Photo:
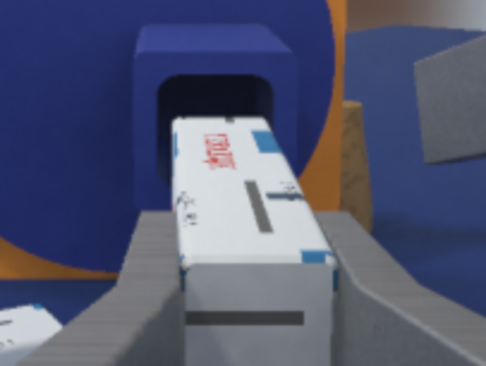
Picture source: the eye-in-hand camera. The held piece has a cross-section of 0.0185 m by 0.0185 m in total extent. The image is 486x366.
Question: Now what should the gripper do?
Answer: Shift the held piece 2.6 mm toward the top of the picture. Then push it straight in.
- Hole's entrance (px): [215, 132]
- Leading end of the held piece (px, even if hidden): [219, 163]
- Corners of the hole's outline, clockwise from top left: [156, 74], [275, 74], [272, 189], [156, 189]
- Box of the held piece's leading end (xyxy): [176, 121, 263, 204]
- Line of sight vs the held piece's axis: 15 deg

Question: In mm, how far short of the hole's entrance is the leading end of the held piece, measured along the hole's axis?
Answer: Hard to tell when looking along the axis: roughly 0 to 20 mm. A look from the side would settle it.
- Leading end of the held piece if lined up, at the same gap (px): [219, 150]
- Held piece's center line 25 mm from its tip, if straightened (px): [227, 198]
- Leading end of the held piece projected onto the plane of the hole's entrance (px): [215, 144]
